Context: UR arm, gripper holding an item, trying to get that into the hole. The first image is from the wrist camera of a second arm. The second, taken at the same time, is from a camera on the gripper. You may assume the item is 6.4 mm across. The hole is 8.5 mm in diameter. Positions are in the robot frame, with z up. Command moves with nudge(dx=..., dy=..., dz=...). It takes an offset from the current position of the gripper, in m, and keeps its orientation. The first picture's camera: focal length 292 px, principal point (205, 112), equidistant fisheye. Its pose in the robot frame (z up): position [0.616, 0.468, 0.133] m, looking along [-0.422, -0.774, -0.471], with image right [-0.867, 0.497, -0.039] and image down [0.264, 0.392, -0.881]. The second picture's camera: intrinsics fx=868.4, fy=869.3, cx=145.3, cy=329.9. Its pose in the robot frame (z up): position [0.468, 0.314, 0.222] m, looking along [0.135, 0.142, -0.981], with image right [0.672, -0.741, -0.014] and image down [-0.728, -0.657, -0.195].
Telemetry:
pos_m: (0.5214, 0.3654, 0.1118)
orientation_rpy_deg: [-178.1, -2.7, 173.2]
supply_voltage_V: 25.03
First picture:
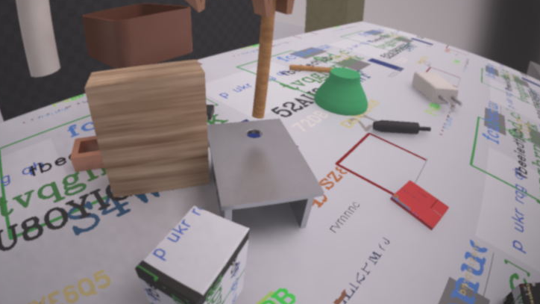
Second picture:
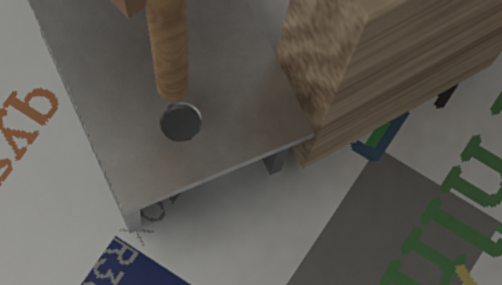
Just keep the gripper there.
nudge(dx=0.0000, dy=0.0000, dz=0.0000)
